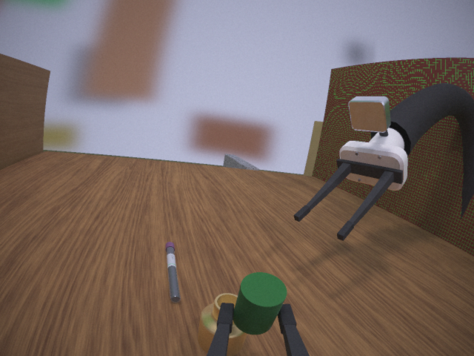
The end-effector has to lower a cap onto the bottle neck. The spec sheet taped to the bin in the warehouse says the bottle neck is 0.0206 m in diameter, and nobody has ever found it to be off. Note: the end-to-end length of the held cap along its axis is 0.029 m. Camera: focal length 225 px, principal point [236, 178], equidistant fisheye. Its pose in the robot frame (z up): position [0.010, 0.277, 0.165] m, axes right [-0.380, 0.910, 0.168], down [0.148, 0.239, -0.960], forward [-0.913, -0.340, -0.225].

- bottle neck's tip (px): [229, 302]
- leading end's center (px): [253, 318]
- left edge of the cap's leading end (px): [233, 313]
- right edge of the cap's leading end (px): [272, 322]
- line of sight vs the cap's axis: 36.0°
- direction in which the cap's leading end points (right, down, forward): [-0.16, 0.92, 0.35]
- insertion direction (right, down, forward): [-0.17, 0.96, 0.23]
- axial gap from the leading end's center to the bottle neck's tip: 8 mm
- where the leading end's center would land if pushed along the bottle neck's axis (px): [250, 326]
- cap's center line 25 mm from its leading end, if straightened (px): [262, 288]
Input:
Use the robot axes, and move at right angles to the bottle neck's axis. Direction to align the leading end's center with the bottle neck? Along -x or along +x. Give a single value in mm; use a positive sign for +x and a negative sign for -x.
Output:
-13
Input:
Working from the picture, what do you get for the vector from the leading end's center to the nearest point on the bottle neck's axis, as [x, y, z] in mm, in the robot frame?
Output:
[-13.5, -20.3, 0.0]
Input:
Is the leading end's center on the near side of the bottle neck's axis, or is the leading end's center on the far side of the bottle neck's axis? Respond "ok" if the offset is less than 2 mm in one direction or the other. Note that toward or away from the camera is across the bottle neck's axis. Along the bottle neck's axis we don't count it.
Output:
near side
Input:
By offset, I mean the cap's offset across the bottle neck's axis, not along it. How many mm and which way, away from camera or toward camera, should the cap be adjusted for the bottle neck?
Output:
17 mm away from the camera.
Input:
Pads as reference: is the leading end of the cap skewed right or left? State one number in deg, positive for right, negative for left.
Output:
-8.5
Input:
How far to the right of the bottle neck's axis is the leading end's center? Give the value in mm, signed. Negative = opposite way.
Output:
17
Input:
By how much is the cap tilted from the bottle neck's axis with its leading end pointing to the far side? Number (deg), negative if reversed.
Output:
7.3
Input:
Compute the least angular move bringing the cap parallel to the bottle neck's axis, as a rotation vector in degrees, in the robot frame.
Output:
[2, -7, 0]
